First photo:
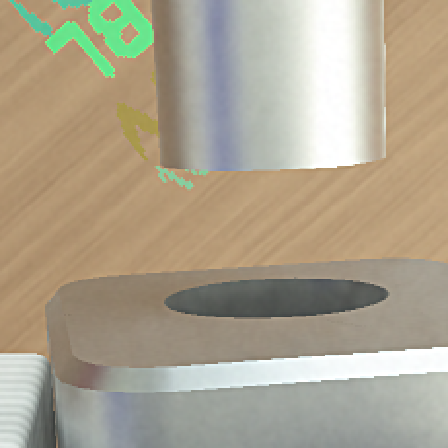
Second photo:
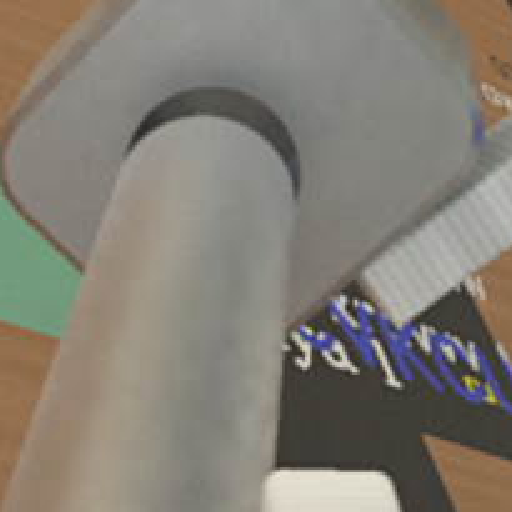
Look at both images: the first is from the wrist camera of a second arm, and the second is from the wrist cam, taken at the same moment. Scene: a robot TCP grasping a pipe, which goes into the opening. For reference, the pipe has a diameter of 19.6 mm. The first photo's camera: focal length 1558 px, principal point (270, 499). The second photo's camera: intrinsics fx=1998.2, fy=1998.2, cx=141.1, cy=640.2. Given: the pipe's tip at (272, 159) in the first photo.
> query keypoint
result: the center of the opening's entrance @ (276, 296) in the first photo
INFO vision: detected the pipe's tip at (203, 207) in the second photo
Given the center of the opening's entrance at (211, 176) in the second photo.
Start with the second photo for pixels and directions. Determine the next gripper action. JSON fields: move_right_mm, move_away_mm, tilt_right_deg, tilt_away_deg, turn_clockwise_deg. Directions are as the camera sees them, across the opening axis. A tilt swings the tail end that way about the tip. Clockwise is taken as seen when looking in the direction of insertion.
{"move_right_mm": 0.2, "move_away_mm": 0.1, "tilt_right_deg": 0, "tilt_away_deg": 0, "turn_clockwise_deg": 0}
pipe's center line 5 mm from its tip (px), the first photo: (270, 100)
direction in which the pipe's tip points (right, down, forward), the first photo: [0.04, 0.95, 0.30]
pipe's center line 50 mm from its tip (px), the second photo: (166, 382)
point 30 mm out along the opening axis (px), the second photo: (193, 262)
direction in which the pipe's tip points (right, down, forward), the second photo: [0.09, -0.49, 0.87]
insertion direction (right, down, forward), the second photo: [0.09, -0.49, 0.87]
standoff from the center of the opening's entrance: 12.0 mm
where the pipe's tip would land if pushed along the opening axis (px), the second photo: (210, 175)
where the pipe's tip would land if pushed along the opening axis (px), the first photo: (277, 296)
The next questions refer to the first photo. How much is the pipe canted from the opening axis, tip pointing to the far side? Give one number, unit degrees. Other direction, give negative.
0
